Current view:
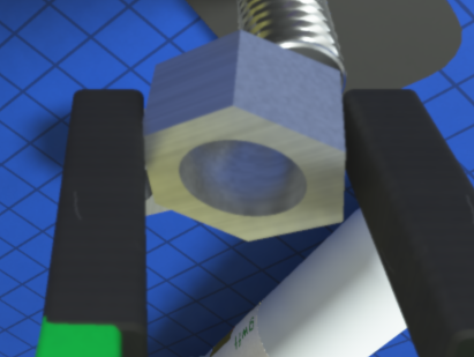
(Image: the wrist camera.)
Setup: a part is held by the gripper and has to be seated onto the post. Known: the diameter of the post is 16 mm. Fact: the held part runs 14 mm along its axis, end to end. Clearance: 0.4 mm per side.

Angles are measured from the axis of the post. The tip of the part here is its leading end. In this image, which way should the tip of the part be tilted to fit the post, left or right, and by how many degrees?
Left, 7 degrees
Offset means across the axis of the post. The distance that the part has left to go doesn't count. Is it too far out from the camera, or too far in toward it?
Too far in toward the camera, 2.5 mm.
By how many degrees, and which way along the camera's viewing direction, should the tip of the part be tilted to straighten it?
5° away from the camera
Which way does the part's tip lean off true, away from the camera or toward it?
Toward
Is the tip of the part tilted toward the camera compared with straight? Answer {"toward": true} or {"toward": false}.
{"toward": true}
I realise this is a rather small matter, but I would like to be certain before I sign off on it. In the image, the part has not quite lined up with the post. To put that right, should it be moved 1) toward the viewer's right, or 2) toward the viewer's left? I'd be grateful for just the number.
1
